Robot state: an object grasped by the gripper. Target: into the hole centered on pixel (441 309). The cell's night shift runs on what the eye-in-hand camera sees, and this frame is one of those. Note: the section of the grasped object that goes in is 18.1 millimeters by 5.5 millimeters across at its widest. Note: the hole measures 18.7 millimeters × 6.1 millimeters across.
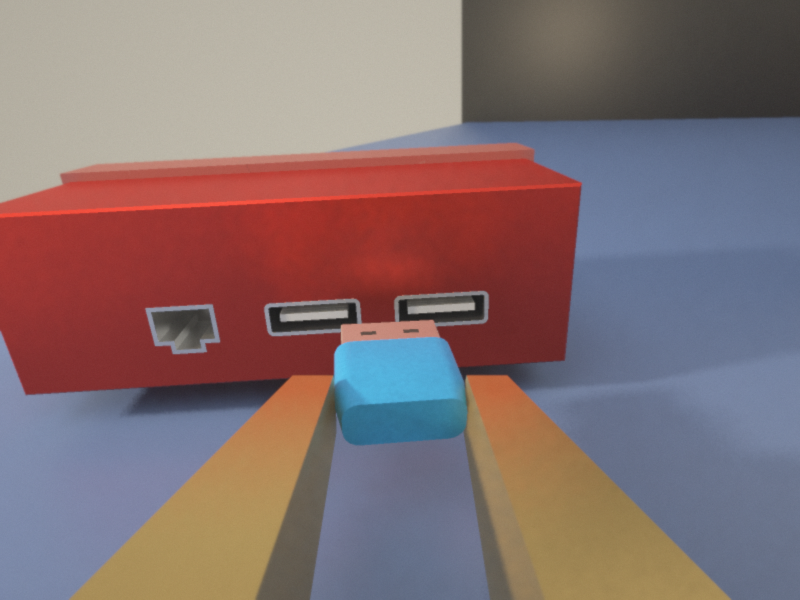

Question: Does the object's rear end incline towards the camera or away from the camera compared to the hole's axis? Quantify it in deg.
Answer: 3 deg away
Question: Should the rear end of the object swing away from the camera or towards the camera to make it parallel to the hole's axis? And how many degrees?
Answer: 3 deg towards
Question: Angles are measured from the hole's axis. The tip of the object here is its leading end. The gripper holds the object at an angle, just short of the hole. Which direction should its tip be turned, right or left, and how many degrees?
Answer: Right, 3 degrees
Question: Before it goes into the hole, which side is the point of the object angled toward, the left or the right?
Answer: It's angled toward the left.
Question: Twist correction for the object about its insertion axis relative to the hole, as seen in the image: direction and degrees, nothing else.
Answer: counterclockwise 3°
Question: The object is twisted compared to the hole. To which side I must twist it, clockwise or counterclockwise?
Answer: Counterclockwise
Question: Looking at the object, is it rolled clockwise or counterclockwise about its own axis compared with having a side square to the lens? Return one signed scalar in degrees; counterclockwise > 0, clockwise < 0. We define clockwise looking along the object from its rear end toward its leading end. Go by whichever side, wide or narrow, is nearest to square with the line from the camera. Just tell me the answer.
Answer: -10
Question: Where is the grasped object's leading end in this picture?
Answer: [387, 334]
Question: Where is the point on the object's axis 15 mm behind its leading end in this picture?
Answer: [396, 377]
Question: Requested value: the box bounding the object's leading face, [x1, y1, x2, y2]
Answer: [340, 319, 433, 348]
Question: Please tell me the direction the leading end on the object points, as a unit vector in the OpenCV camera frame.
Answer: [-0.12, -0.42, 0.90]
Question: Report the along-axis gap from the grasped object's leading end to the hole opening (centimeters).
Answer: 1.03
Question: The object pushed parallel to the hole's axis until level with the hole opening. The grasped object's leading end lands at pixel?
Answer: [386, 312]
